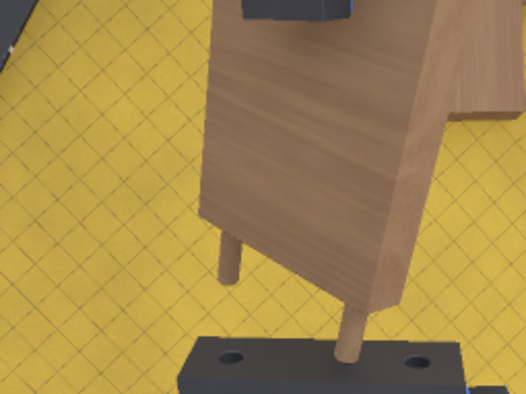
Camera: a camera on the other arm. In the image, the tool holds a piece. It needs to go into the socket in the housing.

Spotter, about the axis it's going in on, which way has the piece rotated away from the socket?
Clockwise

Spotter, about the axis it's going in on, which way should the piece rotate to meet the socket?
Counterclockwise

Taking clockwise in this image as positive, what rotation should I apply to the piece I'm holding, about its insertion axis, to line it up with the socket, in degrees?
-39.9°

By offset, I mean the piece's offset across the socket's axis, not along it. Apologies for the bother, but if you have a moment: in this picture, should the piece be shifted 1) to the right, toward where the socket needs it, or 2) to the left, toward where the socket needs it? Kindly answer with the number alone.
1

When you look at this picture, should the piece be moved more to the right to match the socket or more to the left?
right

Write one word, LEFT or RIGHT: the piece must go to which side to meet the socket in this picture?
RIGHT

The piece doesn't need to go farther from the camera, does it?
No, it doesn't.

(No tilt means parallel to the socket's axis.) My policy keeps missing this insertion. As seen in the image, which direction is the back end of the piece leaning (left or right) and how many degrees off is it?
Right, 10.8 degrees

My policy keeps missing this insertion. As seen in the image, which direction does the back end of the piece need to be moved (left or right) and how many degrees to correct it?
Left, 10.8 degrees

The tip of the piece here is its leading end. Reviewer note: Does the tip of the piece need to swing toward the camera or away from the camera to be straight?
The tip needs to swing 2.2° toward the camera.

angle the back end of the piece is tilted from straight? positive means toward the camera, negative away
+2.2°

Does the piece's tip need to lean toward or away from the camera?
It needs to lean toward the camera.
